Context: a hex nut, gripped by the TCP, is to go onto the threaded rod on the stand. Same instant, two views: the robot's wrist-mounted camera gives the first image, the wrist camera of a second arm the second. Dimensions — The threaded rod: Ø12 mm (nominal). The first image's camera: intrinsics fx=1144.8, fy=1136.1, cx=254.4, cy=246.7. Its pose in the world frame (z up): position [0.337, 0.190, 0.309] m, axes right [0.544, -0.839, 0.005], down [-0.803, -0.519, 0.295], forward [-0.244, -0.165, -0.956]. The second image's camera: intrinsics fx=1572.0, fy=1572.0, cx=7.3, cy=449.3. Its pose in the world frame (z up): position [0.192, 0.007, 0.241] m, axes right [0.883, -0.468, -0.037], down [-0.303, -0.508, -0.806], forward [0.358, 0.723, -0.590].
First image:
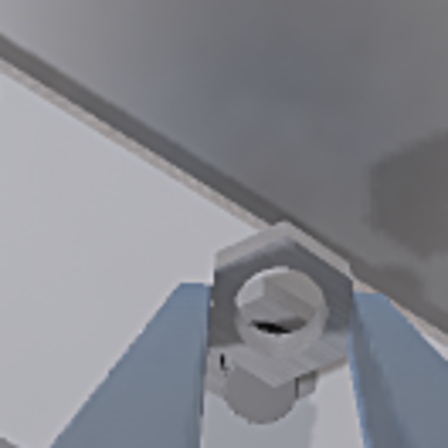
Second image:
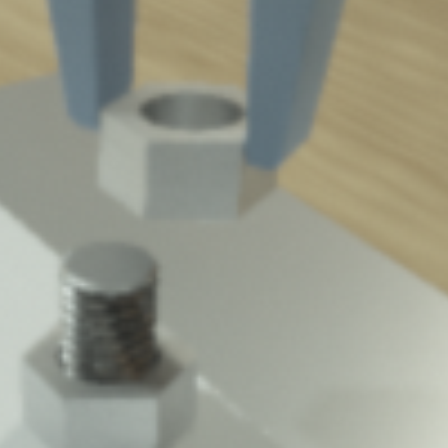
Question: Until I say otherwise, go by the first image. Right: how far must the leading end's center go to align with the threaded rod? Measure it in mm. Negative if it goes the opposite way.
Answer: -3

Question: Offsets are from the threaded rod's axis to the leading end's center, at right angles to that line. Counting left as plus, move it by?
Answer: 3 mm

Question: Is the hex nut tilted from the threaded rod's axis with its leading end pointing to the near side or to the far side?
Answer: far side

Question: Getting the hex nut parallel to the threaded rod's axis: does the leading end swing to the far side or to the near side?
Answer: near side

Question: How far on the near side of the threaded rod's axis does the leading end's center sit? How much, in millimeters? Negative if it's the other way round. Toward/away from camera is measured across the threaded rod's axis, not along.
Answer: 17

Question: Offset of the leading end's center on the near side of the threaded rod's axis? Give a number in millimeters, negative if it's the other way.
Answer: 17
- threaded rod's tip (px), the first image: [260, 391]
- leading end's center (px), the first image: [278, 292]
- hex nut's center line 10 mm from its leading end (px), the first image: [280, 312]
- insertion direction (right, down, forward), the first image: [-0.01, -0.29, 0.96]
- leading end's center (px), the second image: [187, 189]
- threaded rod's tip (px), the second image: [108, 263]
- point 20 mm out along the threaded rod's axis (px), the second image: [109, 107]
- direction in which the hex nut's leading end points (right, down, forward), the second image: [0.01, 0.84, 0.55]
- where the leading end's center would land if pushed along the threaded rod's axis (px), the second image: [186, 207]
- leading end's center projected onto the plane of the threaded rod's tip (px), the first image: [278, 287]
